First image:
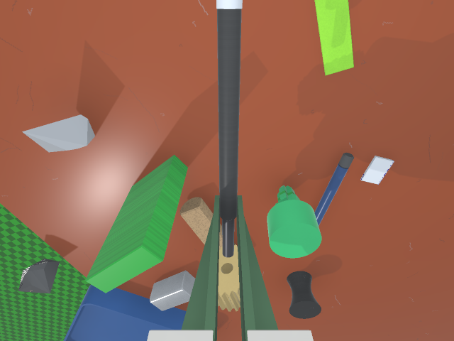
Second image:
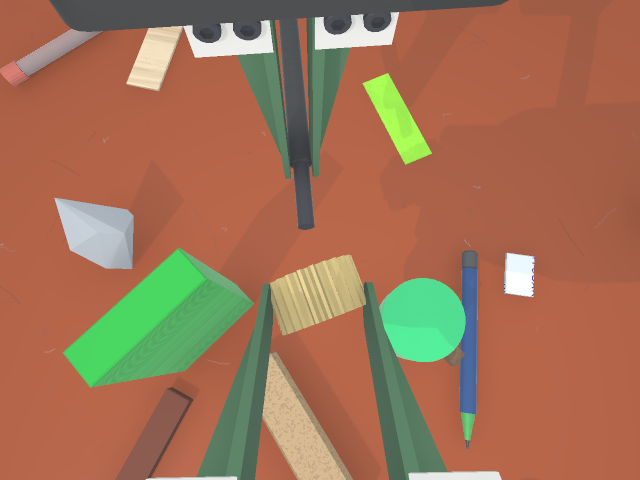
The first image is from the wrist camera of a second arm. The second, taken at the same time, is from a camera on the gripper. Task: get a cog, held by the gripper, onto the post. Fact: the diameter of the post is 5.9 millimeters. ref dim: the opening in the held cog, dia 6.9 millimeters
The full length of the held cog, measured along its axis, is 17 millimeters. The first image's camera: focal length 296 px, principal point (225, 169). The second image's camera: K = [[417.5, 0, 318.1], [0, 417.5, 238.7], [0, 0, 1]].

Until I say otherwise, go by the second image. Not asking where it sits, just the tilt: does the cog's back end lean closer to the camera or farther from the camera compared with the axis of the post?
farther
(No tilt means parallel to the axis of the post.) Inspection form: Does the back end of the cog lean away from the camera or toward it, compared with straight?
The back end leans 9° away from the camera.
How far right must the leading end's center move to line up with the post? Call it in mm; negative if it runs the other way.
0.6
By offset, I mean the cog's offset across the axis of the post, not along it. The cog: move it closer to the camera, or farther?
Closer
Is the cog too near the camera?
No
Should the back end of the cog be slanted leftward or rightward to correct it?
It should be slanted leftward.
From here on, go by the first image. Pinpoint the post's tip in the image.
(228, 253)
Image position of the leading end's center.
(227, 268)
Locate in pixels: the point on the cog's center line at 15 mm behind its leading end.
(233, 282)
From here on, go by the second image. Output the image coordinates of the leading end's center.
(308, 271)
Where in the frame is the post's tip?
(306, 226)
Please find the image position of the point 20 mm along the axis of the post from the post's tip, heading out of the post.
(311, 282)
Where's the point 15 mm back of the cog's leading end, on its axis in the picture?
(323, 312)
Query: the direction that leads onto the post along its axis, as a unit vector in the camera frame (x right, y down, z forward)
[-0.09, -0.94, 0.33]
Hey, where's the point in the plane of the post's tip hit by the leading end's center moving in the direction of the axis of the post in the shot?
(305, 230)
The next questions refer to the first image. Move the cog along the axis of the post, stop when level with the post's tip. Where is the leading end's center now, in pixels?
(227, 248)
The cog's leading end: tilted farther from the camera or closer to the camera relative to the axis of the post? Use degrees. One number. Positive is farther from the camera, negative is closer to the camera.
-9
